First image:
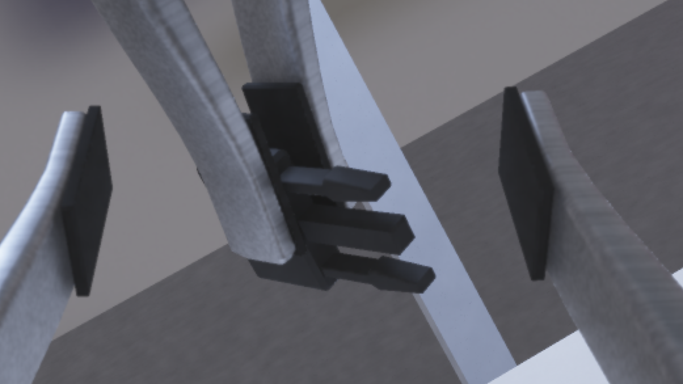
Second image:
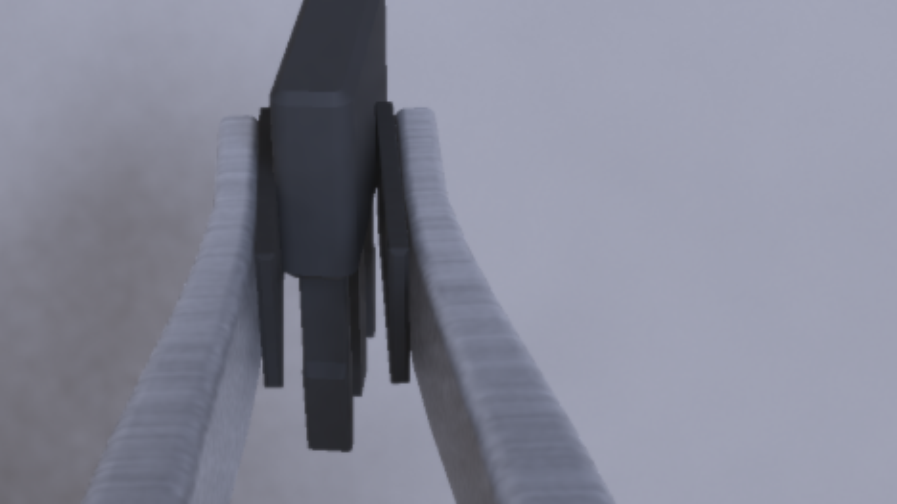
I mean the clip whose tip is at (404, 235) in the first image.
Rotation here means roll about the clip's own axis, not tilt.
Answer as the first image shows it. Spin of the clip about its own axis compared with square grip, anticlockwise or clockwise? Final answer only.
Anticlockwise
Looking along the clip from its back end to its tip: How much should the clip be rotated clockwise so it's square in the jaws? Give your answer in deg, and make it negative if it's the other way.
-9
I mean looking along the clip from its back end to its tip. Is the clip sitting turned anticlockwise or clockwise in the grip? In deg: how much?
Clockwise, 9°
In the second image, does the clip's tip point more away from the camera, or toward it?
Away
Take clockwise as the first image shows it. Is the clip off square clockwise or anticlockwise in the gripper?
Anticlockwise
